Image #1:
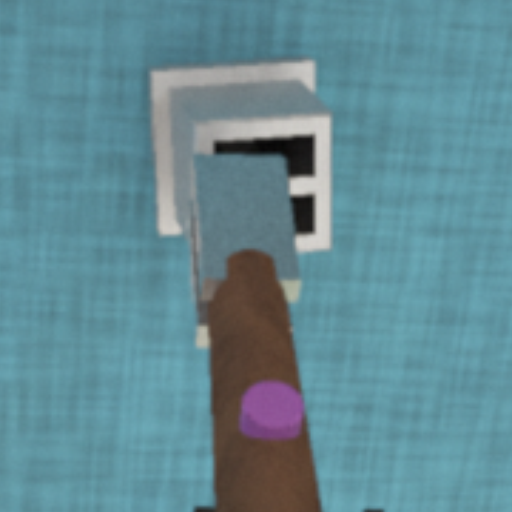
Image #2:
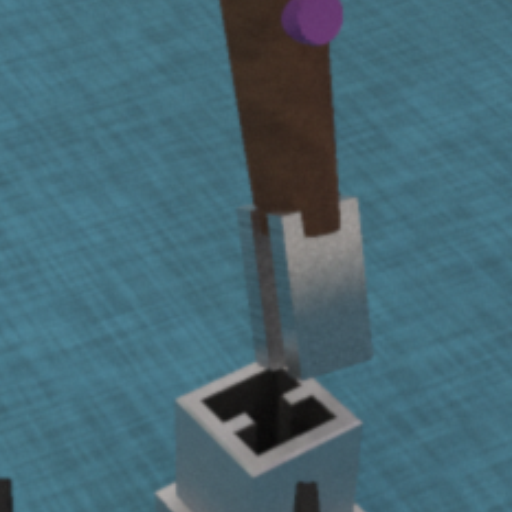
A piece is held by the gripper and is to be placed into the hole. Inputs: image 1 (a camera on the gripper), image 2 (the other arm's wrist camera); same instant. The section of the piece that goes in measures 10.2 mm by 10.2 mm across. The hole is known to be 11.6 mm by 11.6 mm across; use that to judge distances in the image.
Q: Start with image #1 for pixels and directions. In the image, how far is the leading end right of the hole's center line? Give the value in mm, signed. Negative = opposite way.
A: -5.0
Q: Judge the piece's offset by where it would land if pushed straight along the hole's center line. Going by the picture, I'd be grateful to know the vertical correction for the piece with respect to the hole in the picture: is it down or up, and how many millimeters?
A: Down, 2.2 mm
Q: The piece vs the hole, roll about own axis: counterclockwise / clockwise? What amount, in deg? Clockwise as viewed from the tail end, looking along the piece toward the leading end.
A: 4 degrees clockwise
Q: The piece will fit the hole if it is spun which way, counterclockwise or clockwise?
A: counterclockwise
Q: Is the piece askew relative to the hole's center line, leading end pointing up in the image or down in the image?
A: Up
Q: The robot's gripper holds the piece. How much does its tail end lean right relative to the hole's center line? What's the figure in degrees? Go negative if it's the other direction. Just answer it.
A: -7
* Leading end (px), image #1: (234, 188)
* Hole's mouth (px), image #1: (265, 188)
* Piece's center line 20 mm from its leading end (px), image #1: (247, 317)
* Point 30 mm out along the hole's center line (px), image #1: (328, 272)
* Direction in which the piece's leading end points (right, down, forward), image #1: [-0.09, -0.81, 0.58]
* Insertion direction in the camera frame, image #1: [-0.23, -0.47, 0.85]
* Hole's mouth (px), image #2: (268, 408)
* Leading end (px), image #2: (314, 363)
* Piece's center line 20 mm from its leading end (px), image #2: (295, 197)
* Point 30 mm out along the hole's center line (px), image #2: (277, 206)
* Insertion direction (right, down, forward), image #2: [0.01, 0.68, 0.73]
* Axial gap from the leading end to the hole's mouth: 6.6 mm
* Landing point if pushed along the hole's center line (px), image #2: (311, 403)
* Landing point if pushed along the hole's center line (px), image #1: (223, 172)
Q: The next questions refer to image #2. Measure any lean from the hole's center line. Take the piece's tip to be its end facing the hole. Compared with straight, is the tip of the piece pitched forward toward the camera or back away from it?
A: The tip is pitched forward toward the camera.
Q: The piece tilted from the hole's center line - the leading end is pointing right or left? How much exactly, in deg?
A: 10 degrees right
